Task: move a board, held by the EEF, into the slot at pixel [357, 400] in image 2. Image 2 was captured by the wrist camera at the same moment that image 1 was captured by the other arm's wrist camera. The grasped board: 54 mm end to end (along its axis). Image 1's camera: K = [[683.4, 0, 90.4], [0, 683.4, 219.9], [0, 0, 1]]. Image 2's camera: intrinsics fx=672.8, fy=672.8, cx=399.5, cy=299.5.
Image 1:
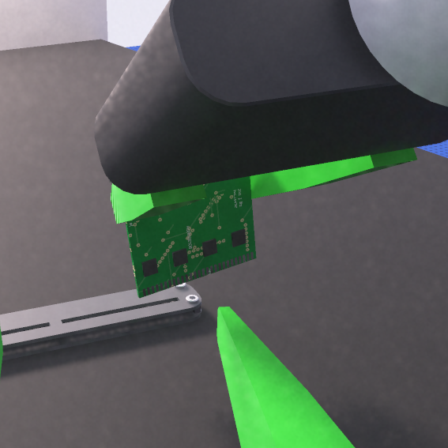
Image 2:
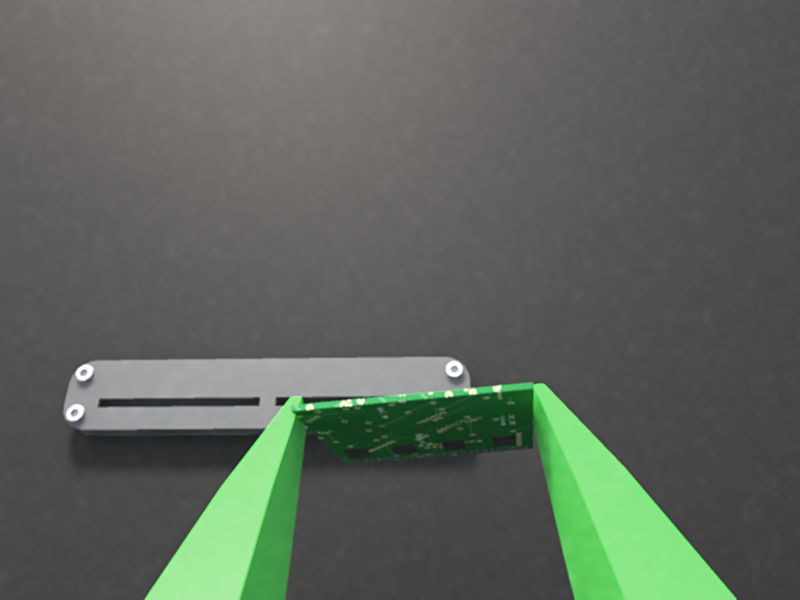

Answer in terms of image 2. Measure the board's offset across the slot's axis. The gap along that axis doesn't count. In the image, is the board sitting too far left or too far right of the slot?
Right
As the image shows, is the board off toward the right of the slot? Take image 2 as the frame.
Yes
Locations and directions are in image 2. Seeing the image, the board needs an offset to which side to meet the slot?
The left
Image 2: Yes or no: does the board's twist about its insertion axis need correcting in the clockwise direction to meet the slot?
Yes
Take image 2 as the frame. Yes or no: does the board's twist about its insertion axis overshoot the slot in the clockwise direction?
No
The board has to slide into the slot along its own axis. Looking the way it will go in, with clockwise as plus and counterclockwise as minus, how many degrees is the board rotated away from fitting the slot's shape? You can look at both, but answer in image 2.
-3°
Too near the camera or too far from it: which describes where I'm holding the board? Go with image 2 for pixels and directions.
Too near the camera.
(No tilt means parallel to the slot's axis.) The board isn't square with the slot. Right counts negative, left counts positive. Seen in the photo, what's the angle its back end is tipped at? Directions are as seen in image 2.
7°
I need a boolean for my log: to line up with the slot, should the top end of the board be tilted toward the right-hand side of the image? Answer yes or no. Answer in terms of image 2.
yes
